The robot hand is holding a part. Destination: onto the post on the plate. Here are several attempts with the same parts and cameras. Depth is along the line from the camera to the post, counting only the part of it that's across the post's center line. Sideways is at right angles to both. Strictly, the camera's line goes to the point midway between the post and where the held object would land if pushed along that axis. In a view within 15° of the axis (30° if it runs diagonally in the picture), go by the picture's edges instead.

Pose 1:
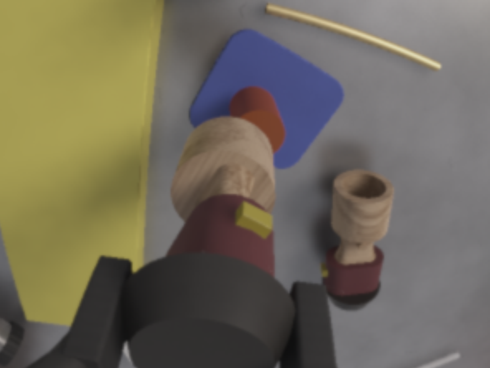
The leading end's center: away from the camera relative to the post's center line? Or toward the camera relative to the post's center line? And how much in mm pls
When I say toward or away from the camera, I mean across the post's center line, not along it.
3.1 mm toward
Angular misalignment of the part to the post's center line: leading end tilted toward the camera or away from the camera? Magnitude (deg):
1° away
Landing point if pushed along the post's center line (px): (226, 131)

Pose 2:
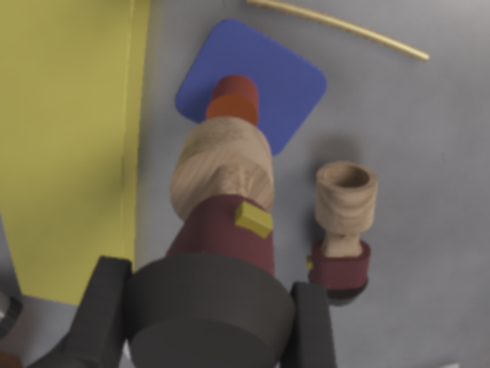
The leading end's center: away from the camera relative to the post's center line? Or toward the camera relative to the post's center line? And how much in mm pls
2.4 mm away
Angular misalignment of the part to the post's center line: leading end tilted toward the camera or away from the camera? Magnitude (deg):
0°
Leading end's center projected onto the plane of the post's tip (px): (231, 124)

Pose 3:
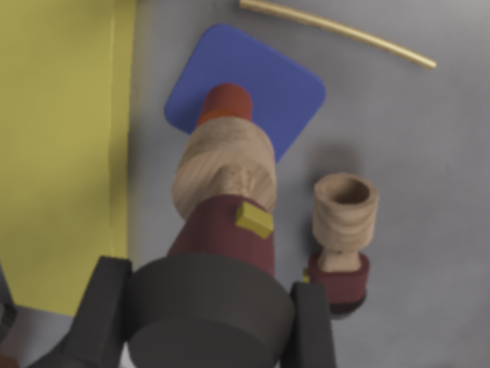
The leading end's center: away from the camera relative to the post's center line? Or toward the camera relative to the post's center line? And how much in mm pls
0.1 mm away
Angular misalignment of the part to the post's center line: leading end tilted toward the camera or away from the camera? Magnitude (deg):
2° away
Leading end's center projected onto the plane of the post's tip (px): (232, 136)

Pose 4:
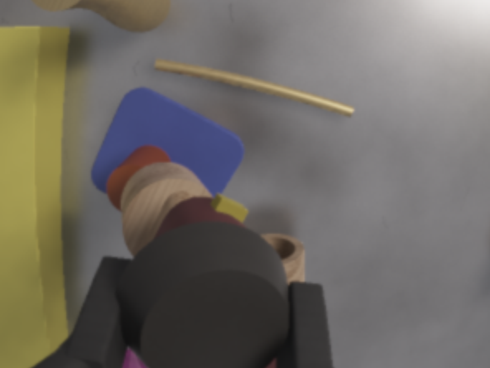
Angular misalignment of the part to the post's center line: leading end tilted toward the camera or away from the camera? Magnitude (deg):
13° away
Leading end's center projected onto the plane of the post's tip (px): (167, 194)

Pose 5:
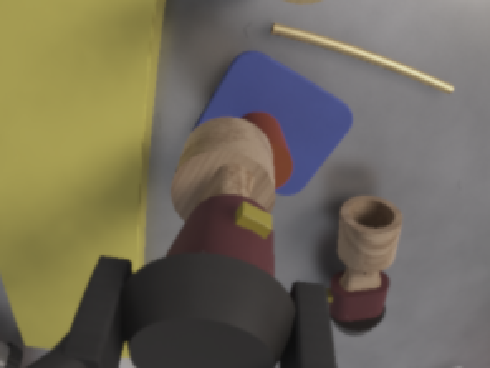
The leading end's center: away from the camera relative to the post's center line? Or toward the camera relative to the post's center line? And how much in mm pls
9.8 mm toward
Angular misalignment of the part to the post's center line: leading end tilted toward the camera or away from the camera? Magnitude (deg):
1° away
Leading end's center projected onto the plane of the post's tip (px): (227, 149)
